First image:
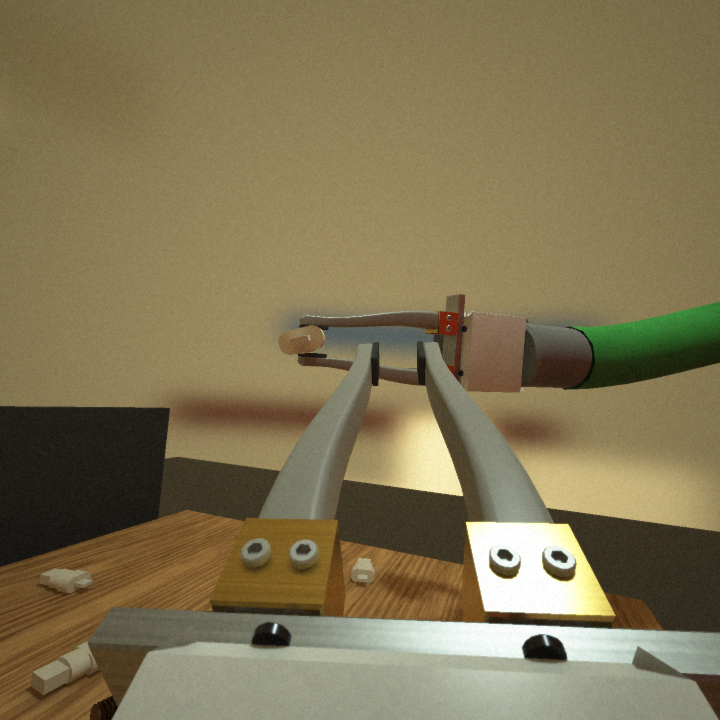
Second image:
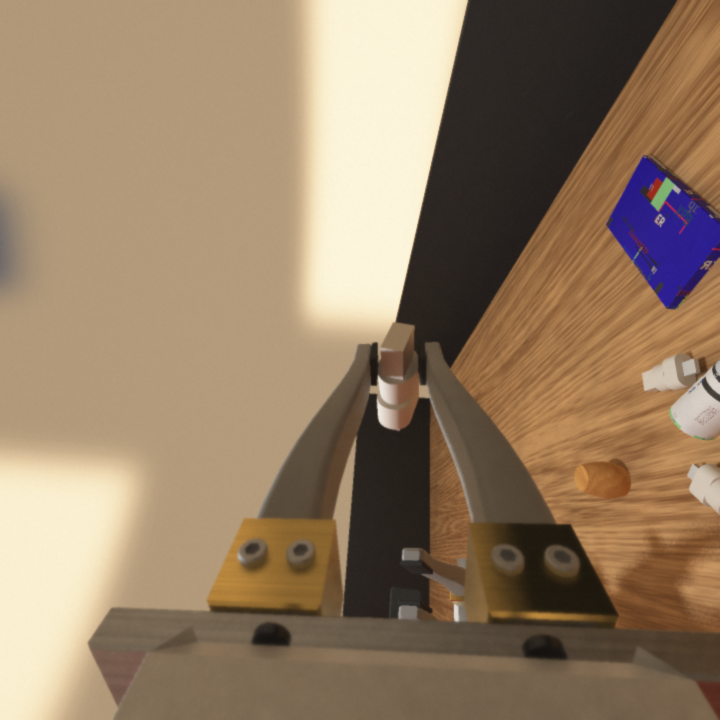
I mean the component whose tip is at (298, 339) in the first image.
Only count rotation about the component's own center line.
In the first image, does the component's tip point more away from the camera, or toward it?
toward
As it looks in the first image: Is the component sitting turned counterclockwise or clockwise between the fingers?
counterclockwise
